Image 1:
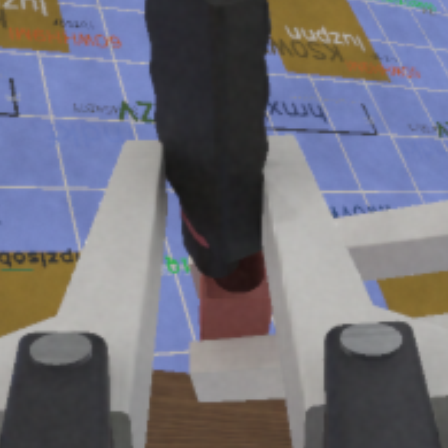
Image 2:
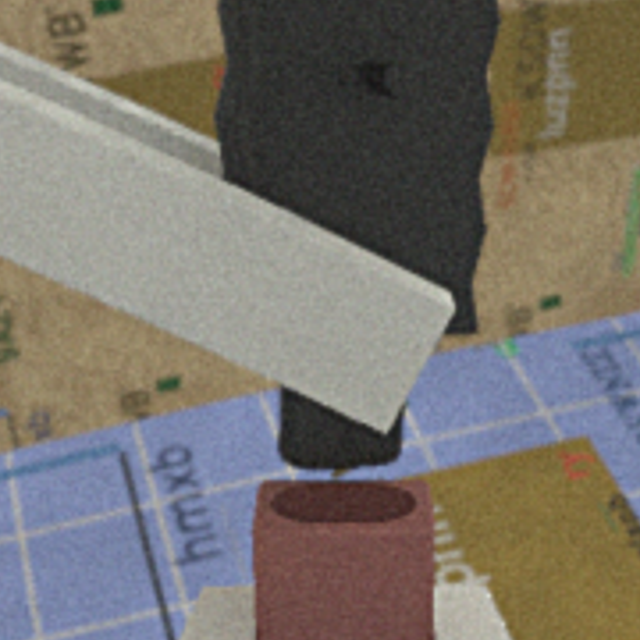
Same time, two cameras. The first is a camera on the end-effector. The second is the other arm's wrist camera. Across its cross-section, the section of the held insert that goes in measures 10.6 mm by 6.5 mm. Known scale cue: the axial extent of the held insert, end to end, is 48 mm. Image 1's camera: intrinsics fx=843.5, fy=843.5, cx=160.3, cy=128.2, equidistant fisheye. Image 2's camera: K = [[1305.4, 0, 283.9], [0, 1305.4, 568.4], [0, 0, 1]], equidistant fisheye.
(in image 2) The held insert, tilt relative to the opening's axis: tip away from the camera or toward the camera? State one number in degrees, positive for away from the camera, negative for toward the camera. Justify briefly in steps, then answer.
If it were straight, the held insert would be seen about 68° from end-on
It's seen about 71° from end-on
Its back end leans 71 - 68 = 3° away from the camera, so its tip points toward the camera
Answer: -3
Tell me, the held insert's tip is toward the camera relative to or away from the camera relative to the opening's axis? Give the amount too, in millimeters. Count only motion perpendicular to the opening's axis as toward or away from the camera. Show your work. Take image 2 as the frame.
Image 2: tip at [340, 456], opening at [343, 502]
Image 1: tip at [211, 251], opening at [237, 260]
Let g be the gap along the axis, d the offset away from image 2's camera, and s the offset to the right in image 2
s ≈ -0.3 mm
In image 2 it looks 3.8 mm out along the axis: 0.91 g + 0.41 d = 3.8
In image 1 it looks -3.9 mm across the axis (right is positive): -0.99 d - 0.12 s = -3.9
Solving: g = 2.4 mm, d = 4.0 mm
Answer: away, 4.0 mm
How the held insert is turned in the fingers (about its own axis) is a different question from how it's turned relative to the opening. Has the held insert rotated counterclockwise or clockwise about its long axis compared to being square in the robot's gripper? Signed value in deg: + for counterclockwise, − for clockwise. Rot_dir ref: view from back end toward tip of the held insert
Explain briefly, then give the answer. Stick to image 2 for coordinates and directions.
Across its tip, its midline runs from [284, 462] to [394, 451]
Square in the fingers, that would run from [279, 453] to [400, 459]
So it's rolled about 24° counterclockwise
Answer: +24
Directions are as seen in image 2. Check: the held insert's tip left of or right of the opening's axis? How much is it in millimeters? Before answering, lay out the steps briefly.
Tip at [340, 456], opening at [343, 502]
Gap along the axis ≈ 2.4 mm
Pushed straight in, it lands at [340, 482]
Its miss has a component of 3.1 px left
Scale that way ≈ 12.31 px/mm
Offset = 3.1 / 12.31 = 0.3 mm
Answer: left, 0.3 mm
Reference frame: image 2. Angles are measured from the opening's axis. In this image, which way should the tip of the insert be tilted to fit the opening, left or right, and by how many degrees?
Right, 3 degrees
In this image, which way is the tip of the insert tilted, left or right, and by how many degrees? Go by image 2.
Left, 3 degrees
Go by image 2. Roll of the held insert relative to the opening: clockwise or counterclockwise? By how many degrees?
counterclockwise, 24°
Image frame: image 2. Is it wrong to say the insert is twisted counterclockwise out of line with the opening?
No
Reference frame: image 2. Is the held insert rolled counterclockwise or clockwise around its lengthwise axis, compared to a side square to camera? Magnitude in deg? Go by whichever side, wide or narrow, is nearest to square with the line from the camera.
counterclockwise, 25°
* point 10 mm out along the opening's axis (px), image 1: [241, 217]
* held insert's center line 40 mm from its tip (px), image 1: [202, 19]
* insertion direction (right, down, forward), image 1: [0.01, 0.71, 0.71]
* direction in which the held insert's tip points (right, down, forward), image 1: [0.07, 0.75, 0.66]
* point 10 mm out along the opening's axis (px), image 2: [342, 383]
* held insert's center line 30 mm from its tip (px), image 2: [358, 86]
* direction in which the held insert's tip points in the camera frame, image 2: [-0.04, 0.91, 0.41]
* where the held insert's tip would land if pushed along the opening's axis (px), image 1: [210, 261]
